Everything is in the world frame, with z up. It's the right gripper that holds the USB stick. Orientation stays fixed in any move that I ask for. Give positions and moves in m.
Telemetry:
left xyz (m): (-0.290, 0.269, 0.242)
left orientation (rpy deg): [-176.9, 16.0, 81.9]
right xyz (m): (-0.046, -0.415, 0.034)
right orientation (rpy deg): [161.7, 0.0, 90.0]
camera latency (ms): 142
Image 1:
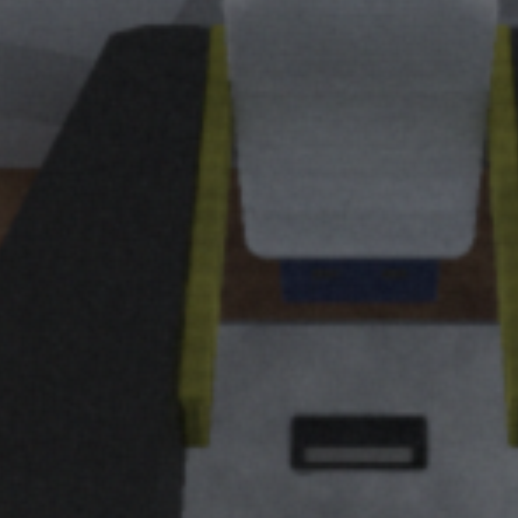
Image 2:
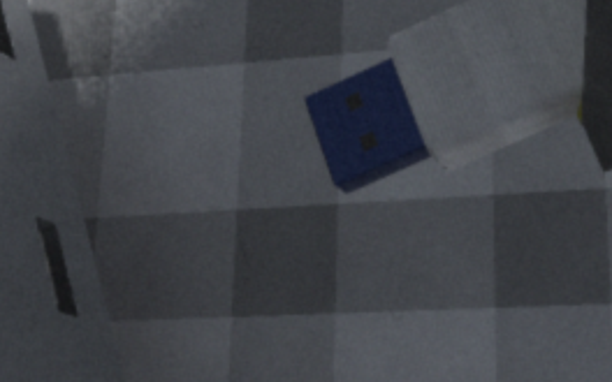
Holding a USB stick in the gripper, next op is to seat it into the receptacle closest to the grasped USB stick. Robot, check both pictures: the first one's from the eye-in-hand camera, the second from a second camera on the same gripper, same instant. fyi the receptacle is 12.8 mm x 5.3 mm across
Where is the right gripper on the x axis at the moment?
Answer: -0.046 m
